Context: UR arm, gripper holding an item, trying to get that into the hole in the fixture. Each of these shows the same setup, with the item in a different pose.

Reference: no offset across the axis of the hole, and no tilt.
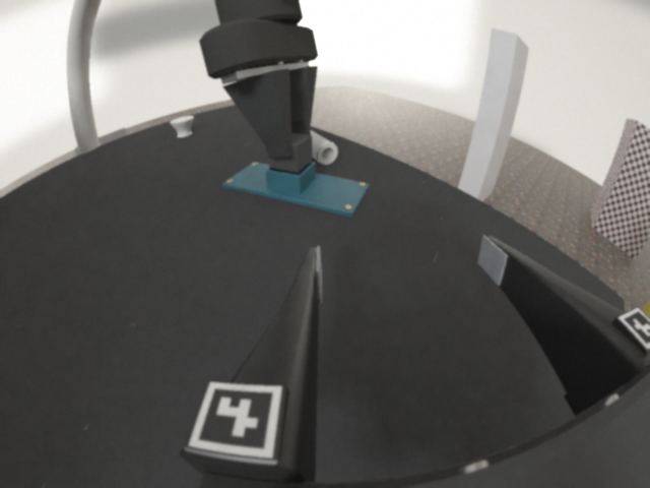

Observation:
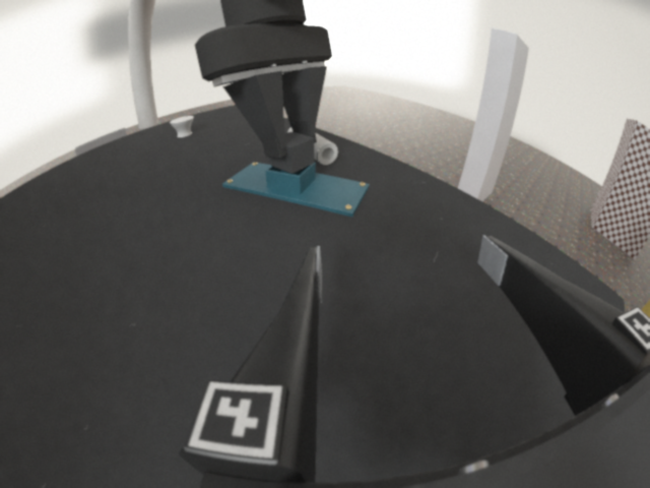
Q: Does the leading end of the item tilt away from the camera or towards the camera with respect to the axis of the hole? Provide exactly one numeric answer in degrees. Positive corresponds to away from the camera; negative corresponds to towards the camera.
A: 2

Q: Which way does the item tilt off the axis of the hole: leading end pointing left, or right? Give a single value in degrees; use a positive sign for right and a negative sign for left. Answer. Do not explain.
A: 1
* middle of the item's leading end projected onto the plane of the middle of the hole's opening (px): (291, 164)

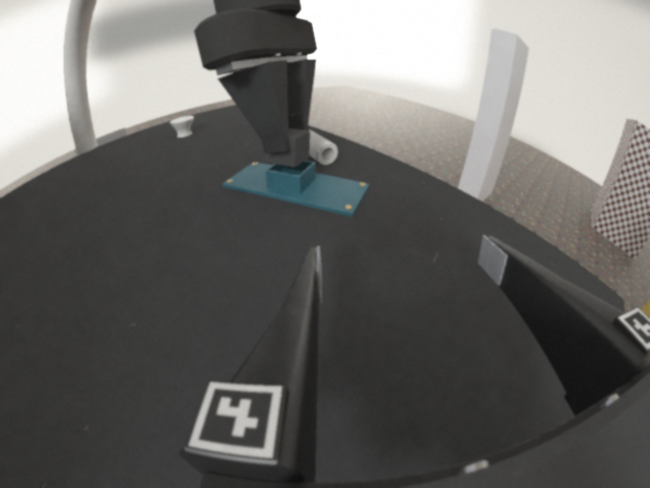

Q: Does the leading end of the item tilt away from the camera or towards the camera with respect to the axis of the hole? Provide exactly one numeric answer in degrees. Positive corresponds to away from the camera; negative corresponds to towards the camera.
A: -3

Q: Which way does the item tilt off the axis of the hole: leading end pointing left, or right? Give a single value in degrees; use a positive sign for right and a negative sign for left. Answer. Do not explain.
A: -2
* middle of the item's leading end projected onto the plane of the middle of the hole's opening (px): (287, 168)

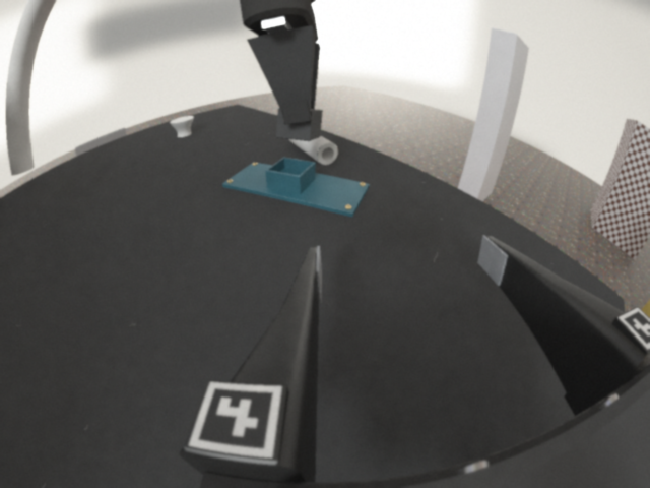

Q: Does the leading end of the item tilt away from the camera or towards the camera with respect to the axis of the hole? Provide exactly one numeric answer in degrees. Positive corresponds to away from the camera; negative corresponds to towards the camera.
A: -9

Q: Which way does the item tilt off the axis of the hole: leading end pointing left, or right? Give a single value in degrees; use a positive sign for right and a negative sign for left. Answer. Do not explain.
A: -5
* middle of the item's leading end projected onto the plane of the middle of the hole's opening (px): (299, 167)

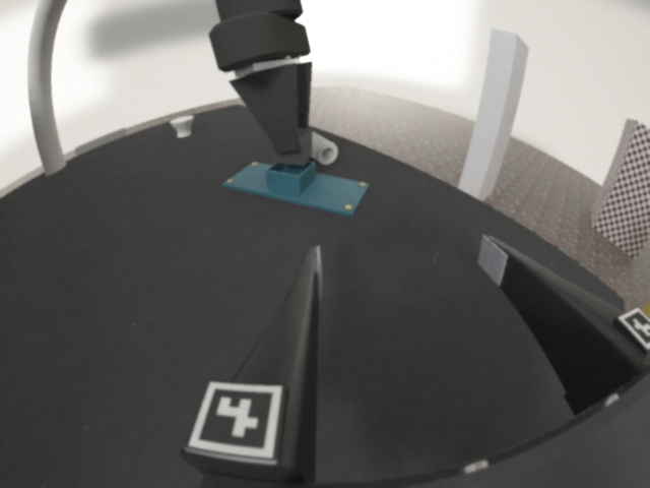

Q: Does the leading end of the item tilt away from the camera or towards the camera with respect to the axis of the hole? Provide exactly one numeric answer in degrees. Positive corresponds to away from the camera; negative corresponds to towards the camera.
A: 0

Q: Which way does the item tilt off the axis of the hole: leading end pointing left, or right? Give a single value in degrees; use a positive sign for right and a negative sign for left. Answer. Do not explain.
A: 0
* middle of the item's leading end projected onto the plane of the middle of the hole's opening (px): (293, 164)

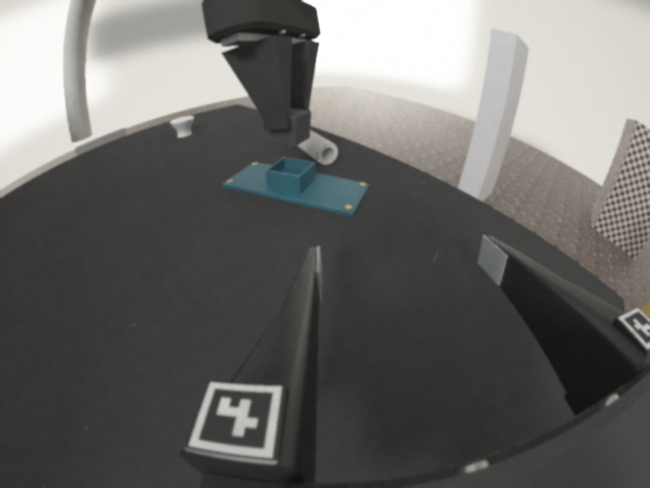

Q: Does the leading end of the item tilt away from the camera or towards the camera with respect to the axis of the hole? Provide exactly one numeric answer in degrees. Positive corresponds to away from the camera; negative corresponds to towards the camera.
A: -1

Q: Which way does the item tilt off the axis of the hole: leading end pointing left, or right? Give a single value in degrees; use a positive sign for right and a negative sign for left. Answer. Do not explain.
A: -3
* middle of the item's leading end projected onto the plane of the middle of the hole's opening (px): (288, 167)

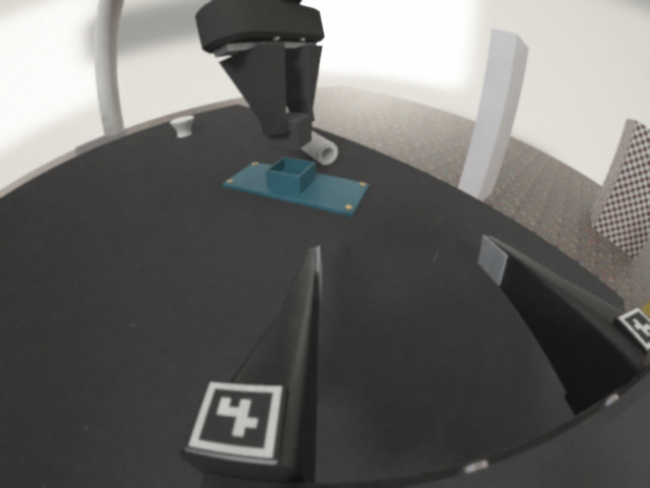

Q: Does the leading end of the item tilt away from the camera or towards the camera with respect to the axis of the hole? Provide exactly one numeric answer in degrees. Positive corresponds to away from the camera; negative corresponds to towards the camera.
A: 0

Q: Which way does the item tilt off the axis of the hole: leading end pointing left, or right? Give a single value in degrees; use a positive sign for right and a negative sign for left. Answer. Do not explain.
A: 0
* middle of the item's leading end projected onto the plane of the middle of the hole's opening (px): (290, 165)
